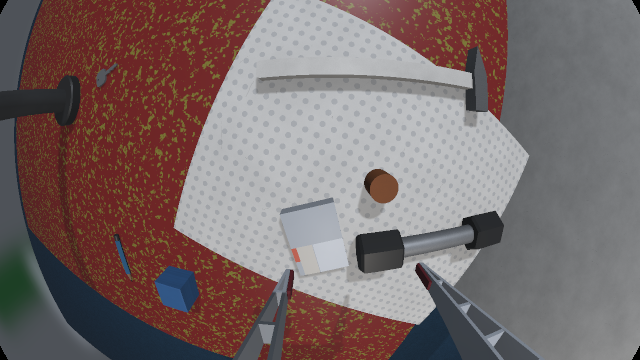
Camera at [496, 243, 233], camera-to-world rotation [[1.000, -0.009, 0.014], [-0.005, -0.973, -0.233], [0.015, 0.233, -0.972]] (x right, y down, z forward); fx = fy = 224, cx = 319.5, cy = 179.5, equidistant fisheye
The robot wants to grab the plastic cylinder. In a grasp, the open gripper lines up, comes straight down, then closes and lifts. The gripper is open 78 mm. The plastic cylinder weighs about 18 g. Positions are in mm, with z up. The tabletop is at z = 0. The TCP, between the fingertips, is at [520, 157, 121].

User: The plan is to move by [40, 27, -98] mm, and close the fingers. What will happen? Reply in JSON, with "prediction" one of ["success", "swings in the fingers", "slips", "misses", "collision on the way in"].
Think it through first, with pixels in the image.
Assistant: Open fingertips: [343, 187] and [416, 186]
Their height above the table: 23 mm
Way in: clear.
The fingers overlap it by 5 mm from their tips.
Width at the pads: 29 mm
Once gripped, the pads press on it head-on.
Weight: about 18 g
Center of mass: [380, 185], 1 mm horizontally from the middle of where it's gripped
The pads can hold that.
Answer: {"prediction": "success"}

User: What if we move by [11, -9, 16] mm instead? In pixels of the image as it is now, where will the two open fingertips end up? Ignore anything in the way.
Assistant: [311, 302] and [436, 290]

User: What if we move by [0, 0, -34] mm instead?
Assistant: [298, 245] and [399, 242]
